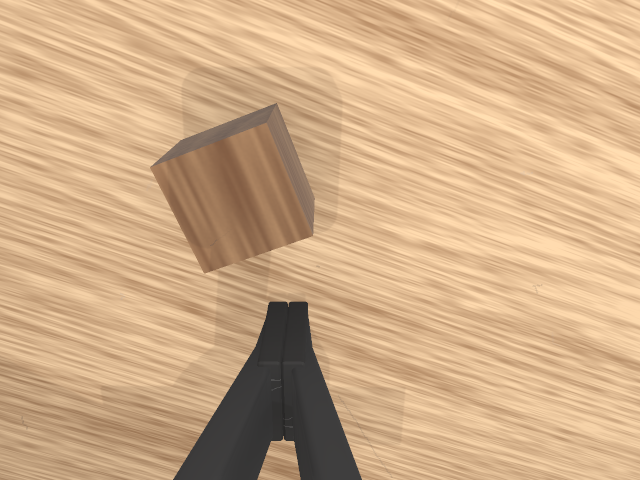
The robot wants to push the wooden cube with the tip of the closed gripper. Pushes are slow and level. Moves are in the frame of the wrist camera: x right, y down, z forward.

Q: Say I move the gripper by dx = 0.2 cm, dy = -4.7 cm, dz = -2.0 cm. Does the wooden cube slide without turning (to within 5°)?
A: No
